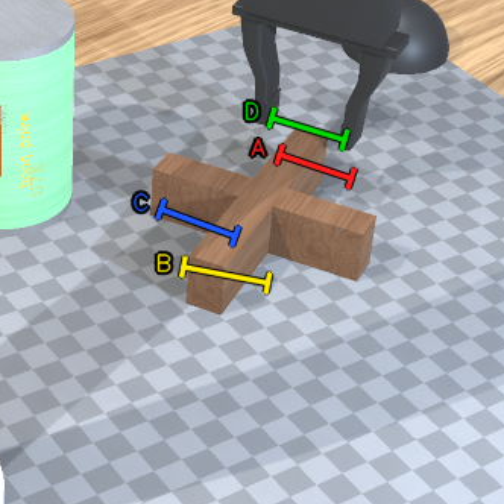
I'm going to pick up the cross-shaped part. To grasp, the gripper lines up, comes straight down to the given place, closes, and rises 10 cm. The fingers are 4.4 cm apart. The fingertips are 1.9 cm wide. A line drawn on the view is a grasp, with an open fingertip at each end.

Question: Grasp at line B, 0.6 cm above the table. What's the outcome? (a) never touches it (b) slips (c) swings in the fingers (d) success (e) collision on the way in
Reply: d
